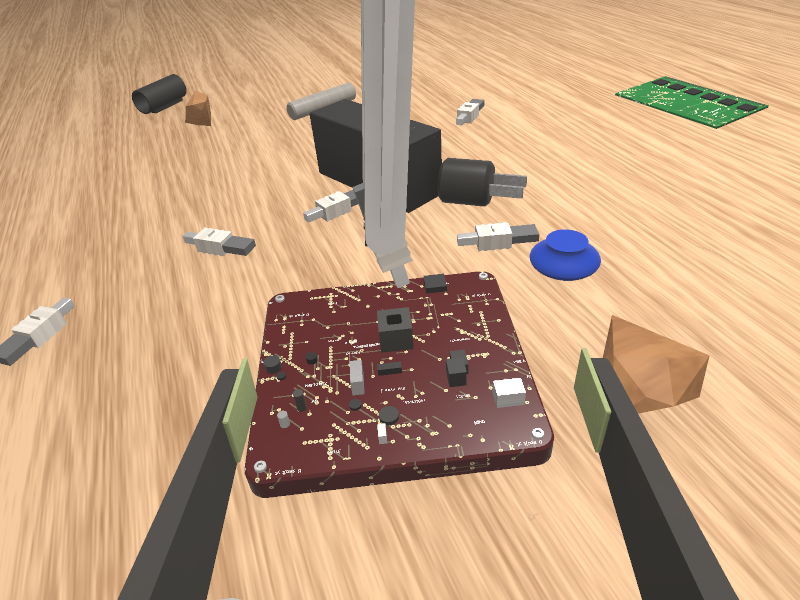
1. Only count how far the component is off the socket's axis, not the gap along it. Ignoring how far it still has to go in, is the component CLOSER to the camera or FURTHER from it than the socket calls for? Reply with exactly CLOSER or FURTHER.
CLOSER
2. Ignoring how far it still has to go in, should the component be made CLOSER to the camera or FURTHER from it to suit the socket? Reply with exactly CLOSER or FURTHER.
FURTHER
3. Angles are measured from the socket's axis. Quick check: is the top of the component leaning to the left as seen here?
Yes.
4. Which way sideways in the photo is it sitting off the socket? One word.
right
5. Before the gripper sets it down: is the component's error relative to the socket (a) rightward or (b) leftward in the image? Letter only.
a
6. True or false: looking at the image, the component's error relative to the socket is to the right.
True
